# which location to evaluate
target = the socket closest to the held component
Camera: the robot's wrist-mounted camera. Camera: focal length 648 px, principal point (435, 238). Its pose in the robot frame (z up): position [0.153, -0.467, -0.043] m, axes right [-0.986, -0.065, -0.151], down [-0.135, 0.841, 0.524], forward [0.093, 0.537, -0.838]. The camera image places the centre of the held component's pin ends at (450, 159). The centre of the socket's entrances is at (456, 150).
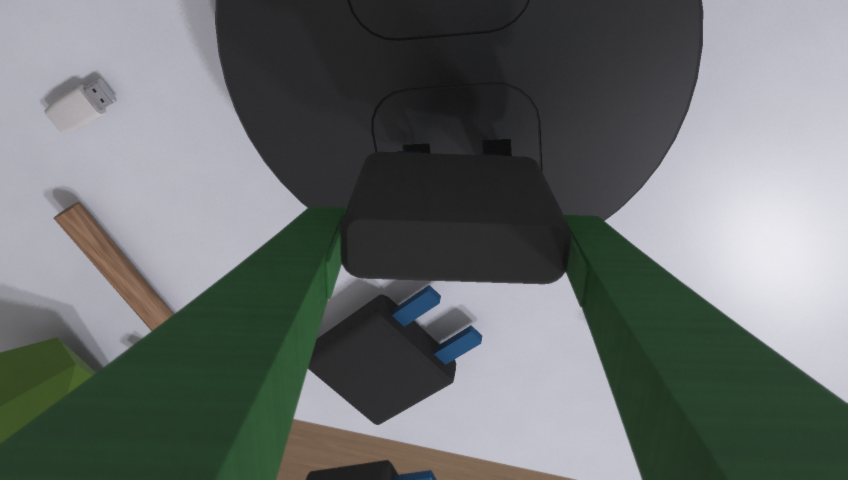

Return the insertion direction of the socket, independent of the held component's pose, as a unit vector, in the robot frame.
[0.00, 0.00, -1.00]

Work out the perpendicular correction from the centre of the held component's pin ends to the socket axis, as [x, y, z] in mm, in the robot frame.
[-1.2, -0.9, 0.0]

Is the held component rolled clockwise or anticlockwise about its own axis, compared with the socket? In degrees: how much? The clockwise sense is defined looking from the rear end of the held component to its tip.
clockwise, 8°

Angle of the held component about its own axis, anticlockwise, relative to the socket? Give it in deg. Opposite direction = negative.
-8

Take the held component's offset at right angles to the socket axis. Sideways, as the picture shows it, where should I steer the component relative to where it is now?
Further right

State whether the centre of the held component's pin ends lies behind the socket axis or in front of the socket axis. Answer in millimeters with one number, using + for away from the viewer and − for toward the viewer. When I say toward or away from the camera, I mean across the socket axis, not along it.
1.1

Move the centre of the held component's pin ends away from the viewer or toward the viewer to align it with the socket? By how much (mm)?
toward, 1.1 mm

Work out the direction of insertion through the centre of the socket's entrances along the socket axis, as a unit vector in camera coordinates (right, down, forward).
[0.15, -0.52, 0.84]

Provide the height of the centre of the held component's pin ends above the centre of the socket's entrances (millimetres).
3.9 mm

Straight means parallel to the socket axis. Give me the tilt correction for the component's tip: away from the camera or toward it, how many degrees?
Toward the camera, 11°

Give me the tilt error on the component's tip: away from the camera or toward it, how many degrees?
Away from the camera, 11°

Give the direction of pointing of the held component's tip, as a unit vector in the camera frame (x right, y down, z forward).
[0.00, -0.39, 0.92]

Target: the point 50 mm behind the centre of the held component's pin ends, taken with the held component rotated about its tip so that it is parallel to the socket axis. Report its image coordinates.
(417, 263)

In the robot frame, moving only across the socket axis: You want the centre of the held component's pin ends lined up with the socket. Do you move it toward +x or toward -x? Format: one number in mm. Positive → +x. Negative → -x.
-1.2

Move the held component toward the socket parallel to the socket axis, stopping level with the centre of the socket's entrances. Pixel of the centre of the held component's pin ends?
(451, 153)

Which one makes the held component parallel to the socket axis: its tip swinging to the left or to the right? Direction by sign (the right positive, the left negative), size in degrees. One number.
6

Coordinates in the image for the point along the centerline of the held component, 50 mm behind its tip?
(454, 230)
